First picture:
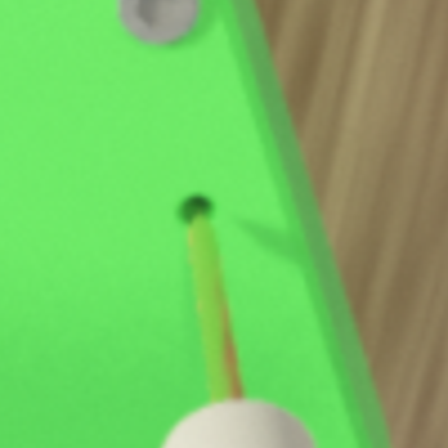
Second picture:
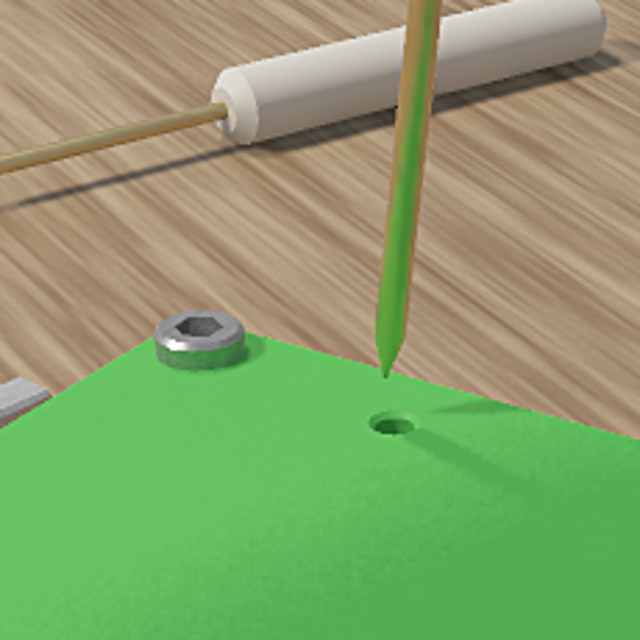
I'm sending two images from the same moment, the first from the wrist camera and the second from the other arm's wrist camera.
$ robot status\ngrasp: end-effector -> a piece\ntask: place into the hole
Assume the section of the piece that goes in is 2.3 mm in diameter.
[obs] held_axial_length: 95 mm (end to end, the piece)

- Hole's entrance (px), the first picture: [198, 213]
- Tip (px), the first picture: [199, 215]
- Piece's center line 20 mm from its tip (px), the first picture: [218, 336]
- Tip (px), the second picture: [385, 377]
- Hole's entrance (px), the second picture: [394, 422]
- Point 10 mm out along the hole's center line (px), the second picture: [394, 294]
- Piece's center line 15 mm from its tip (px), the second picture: [405, 185]
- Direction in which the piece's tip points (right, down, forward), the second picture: [-0.13, 0.92, 0.36]
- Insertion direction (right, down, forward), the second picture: [-0.04, 0.94, 0.34]
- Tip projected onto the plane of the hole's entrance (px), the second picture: [385, 416]
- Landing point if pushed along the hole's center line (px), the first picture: [198, 201]
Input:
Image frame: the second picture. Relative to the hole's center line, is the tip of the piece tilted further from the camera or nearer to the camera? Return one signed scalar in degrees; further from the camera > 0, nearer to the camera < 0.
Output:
1.5
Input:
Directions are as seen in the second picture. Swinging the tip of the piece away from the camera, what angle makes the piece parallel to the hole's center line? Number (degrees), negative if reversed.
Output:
-1.5
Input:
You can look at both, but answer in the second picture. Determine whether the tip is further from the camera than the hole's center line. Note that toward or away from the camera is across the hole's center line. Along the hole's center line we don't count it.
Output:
Yes
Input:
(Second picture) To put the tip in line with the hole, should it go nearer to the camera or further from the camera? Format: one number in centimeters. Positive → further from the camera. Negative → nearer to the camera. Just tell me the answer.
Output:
-0.09
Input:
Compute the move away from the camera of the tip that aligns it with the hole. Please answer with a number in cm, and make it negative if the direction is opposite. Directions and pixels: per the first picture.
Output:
0.11
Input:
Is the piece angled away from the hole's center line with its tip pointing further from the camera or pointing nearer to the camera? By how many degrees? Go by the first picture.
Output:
4.8° nearer
